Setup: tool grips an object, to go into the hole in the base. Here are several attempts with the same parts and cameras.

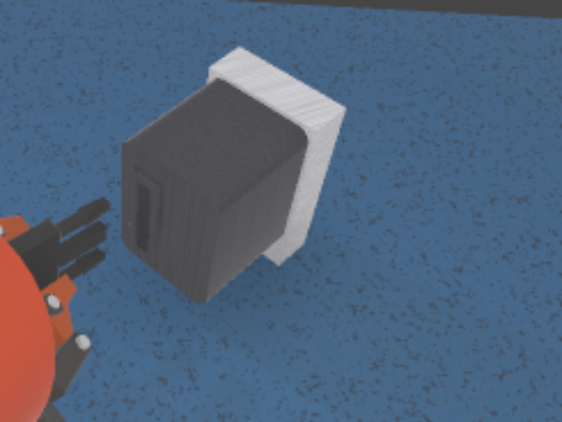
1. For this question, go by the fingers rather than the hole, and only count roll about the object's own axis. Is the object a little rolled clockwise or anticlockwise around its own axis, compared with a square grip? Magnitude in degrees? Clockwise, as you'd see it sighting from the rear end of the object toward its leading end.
27.8° anticlockwise
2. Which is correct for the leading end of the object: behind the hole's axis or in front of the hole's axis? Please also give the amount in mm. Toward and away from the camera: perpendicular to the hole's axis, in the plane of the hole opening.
6 mm behind
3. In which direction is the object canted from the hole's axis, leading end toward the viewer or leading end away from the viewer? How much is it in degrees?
2.8° away
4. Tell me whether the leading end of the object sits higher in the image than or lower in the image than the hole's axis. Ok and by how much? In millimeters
5 mm higher
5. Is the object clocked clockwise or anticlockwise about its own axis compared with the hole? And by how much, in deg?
1.5° clockwise
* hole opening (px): [143, 219]

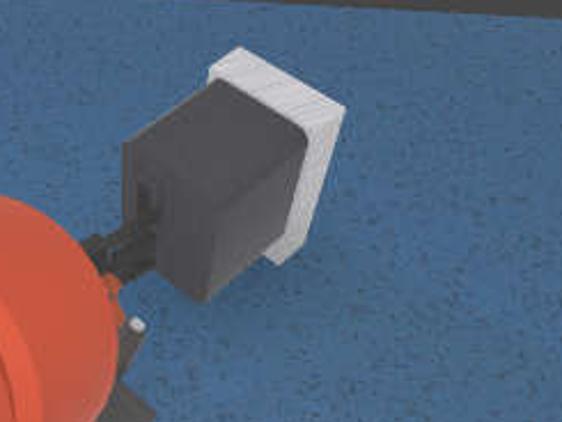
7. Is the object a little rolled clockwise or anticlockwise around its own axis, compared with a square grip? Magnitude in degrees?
15.0° anticlockwise
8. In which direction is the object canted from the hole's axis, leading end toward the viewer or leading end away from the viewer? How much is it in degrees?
3.6° toward
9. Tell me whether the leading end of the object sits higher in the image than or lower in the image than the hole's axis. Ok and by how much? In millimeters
8 mm lower
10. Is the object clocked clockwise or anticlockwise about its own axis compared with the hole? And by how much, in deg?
2.5° clockwise
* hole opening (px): [143, 219]

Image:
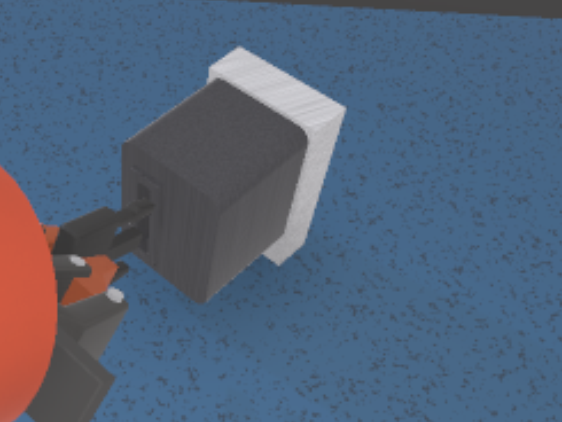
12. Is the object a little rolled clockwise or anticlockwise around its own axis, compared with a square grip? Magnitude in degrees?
0.9° anticlockwise
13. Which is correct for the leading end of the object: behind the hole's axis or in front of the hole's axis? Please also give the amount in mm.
4 mm in front
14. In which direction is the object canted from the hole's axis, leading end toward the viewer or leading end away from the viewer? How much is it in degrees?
24.1° away
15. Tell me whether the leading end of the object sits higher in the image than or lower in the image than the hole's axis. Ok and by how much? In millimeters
3 mm lower
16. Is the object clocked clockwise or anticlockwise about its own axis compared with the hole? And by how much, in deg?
1.9° clockwise
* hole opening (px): [143, 219]
